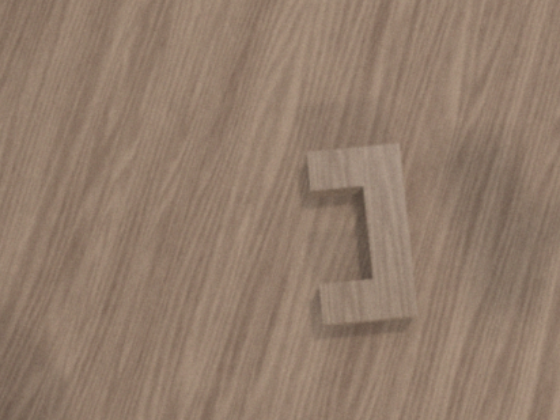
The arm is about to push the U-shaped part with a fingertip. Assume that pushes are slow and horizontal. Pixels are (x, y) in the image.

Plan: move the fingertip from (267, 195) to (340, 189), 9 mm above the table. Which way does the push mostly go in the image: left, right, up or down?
right

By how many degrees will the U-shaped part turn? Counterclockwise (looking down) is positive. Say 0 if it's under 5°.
-21
